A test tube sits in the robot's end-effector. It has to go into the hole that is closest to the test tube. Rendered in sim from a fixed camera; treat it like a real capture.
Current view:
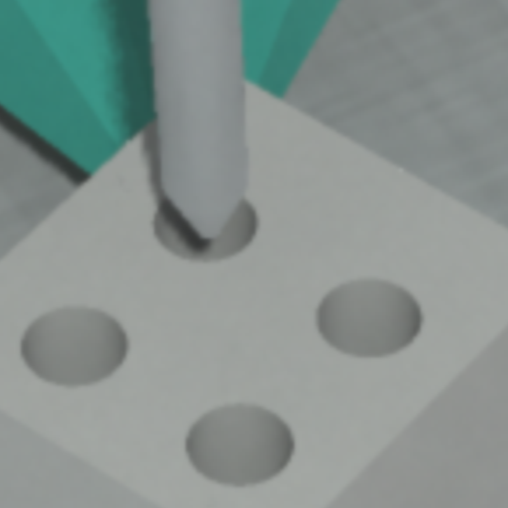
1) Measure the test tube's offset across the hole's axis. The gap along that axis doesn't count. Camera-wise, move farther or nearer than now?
Farther

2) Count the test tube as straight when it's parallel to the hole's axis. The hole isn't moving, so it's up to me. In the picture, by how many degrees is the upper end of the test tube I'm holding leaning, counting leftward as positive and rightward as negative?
2°

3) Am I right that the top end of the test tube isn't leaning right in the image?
Yes
